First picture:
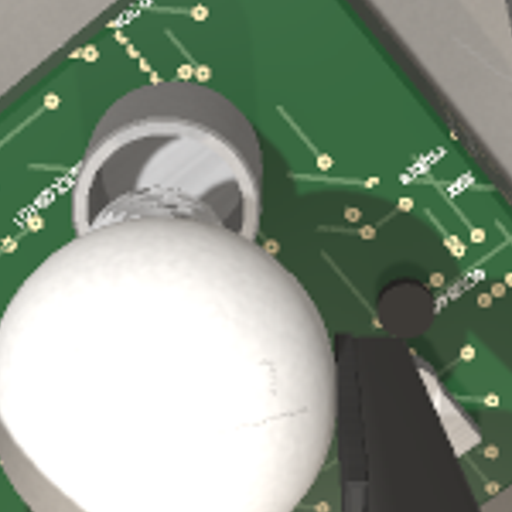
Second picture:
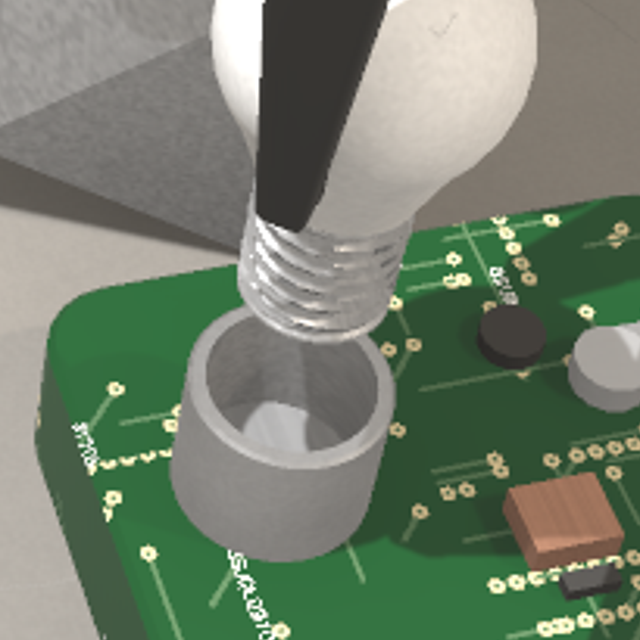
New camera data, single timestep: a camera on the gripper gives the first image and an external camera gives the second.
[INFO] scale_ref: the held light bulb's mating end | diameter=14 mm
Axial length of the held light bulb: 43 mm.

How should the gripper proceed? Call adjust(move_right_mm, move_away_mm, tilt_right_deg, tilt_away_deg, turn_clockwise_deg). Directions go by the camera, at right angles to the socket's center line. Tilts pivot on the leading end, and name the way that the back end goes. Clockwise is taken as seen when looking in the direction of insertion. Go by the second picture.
adjust(0.0, -0.2, -1, -5, 0)
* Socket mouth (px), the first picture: [165, 210]
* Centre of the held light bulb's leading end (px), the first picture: [157, 256]
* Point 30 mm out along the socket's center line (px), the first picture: [140, 326]
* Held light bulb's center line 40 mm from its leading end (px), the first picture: [164, 451]
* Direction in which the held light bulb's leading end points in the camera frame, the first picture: [-0.10, -0.35, 0.93]
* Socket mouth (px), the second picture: [291, 380]
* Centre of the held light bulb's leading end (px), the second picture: [312, 288]
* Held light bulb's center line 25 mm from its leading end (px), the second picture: [362, 81]
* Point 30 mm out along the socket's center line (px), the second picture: [340, 164]
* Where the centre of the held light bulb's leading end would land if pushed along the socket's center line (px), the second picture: [292, 378]
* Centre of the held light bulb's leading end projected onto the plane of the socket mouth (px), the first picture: [166, 210]
